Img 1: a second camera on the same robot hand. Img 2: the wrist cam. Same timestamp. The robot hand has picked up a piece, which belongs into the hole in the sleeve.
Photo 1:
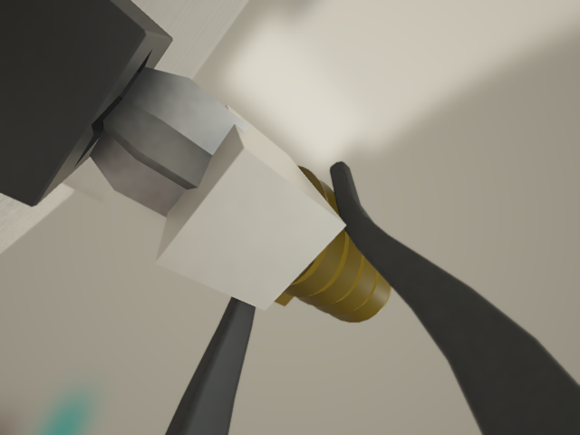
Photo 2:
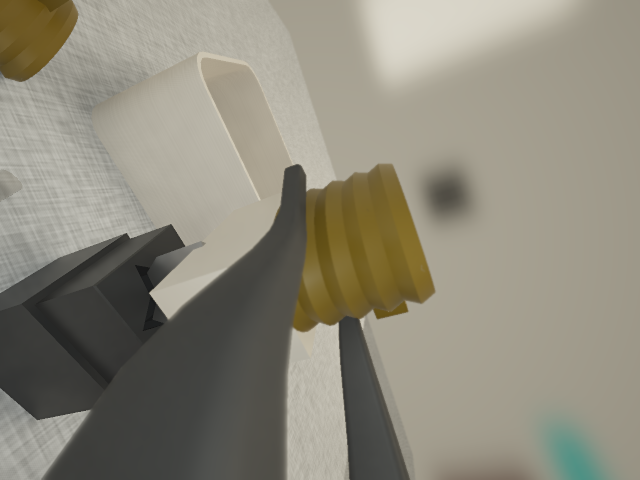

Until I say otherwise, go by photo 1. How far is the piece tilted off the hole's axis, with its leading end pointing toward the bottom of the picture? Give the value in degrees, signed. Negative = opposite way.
+1
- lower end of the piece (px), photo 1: [120, 110]
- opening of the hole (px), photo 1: [117, 107]
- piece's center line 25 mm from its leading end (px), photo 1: [219, 176]
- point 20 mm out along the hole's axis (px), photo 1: [199, 164]
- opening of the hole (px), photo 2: [172, 295]
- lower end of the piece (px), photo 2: [174, 295]
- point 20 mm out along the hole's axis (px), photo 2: [227, 279]
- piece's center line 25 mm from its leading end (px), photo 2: [242, 273]
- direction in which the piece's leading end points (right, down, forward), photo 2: [-0.92, 0.30, 0.26]
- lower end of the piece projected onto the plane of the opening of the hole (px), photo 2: [172, 295]
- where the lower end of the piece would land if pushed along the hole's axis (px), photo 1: [117, 107]
